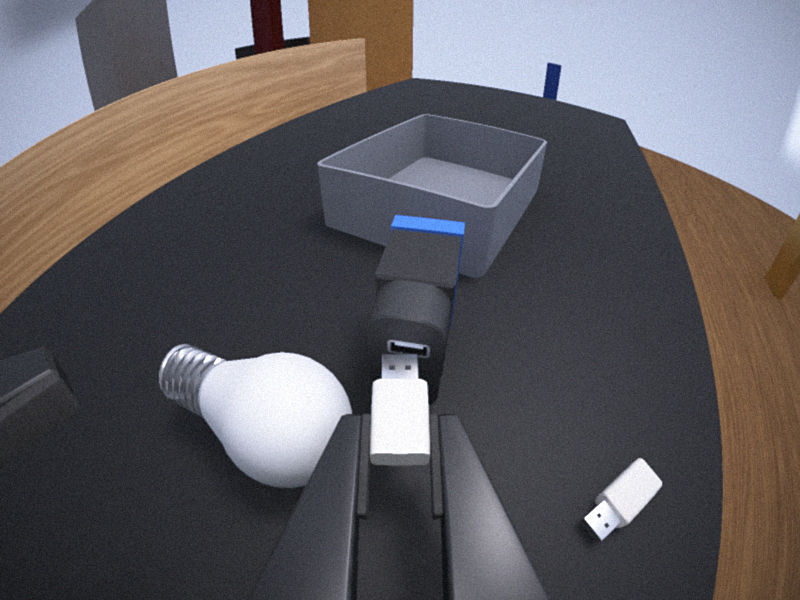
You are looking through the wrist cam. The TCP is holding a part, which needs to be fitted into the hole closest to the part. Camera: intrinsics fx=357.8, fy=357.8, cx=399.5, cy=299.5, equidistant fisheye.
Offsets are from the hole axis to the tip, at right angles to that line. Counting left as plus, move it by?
-2 mm
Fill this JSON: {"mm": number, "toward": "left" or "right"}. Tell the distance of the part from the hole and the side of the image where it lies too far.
{"mm": 2, "toward": "left"}
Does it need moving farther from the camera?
No.
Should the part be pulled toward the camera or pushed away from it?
pulled
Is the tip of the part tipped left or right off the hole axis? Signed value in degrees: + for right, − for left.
-11
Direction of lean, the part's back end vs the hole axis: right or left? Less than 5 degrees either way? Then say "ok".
Right
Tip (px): [400, 357]
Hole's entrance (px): [408, 349]
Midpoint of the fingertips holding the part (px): [400, 418]
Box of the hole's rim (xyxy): [390, 341, 427, 356]
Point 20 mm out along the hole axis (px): [396, 399]
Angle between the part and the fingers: 0 degrees
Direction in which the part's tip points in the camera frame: [0.00, -0.69, 0.72]
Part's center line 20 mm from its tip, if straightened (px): [387, 407]
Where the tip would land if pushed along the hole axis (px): [400, 355]
